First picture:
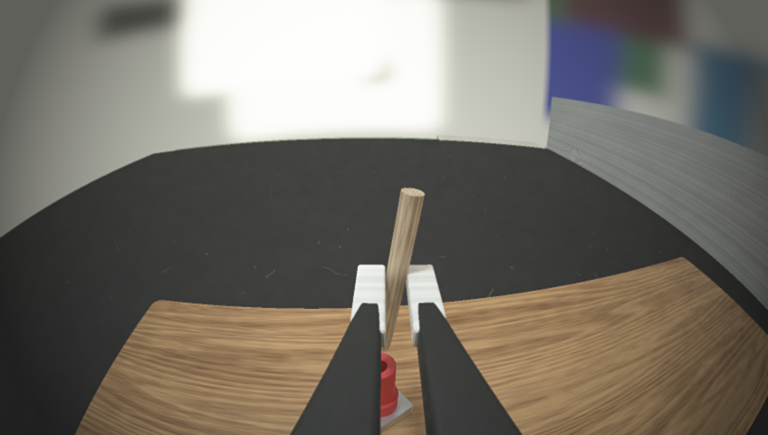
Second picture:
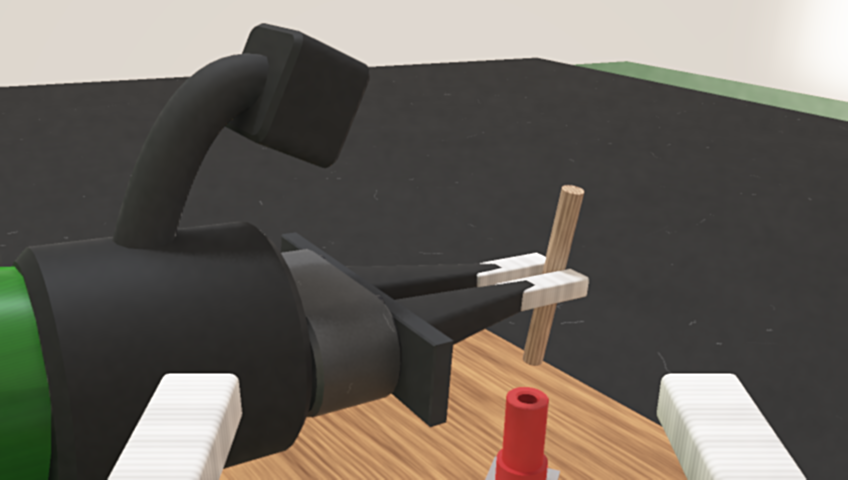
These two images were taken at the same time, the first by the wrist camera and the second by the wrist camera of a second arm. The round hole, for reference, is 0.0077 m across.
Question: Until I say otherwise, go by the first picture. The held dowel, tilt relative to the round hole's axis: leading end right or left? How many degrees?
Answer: 8° left
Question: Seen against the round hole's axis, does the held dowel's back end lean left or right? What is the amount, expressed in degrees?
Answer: 8° right
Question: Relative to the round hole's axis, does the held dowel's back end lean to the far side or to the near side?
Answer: Far side
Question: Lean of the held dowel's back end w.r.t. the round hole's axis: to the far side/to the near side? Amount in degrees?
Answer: 2° to the far side
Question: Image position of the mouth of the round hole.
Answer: (379, 365)
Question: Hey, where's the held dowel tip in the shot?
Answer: (381, 344)
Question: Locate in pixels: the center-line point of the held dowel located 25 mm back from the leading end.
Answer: (391, 301)
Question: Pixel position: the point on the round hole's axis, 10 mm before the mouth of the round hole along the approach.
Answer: (378, 352)
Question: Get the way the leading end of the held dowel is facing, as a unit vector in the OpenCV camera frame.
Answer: [-0.14, 0.91, 0.40]
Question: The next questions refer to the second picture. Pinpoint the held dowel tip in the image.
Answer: (532, 360)
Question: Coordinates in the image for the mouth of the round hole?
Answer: (527, 397)
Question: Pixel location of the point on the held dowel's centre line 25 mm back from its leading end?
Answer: (546, 302)
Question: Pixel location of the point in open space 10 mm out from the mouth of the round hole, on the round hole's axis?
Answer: (529, 374)
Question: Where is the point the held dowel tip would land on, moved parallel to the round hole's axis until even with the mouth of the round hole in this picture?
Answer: (528, 399)
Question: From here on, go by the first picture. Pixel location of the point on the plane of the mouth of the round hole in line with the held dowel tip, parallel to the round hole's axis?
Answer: (381, 365)
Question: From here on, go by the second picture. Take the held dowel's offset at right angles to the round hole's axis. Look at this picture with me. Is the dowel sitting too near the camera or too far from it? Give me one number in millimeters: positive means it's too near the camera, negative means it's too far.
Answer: +1.3 mm
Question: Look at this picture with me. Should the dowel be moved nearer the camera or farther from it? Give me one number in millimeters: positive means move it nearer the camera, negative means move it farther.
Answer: -1.3 mm
